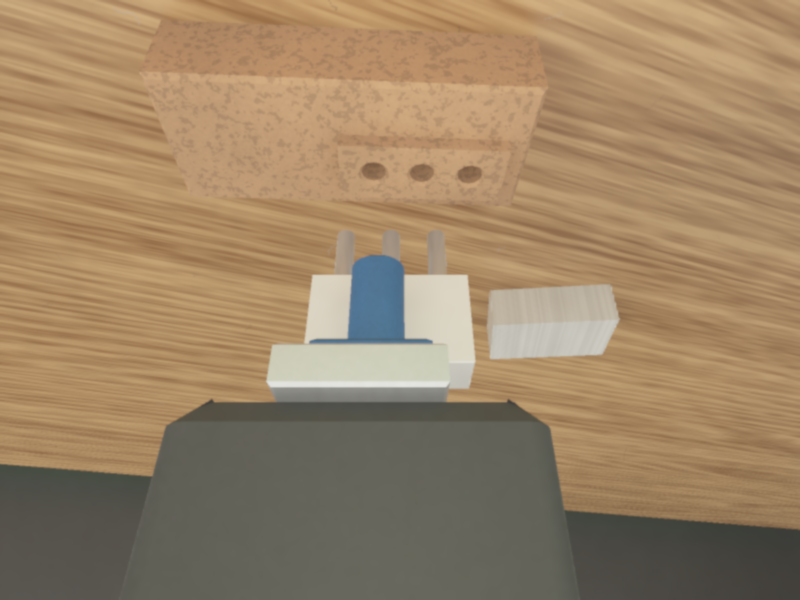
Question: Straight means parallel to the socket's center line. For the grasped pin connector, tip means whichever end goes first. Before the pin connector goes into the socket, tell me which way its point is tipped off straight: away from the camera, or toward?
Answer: Away
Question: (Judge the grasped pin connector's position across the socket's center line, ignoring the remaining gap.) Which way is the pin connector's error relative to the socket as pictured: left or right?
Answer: Left
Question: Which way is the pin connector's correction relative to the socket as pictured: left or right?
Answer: Right
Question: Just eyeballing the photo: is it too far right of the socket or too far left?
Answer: It's too far left.
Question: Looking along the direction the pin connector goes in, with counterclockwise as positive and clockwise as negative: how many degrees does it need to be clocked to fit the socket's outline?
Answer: -2°
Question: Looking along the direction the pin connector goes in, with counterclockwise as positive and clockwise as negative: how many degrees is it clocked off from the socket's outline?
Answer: 2°
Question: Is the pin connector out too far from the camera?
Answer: Yes
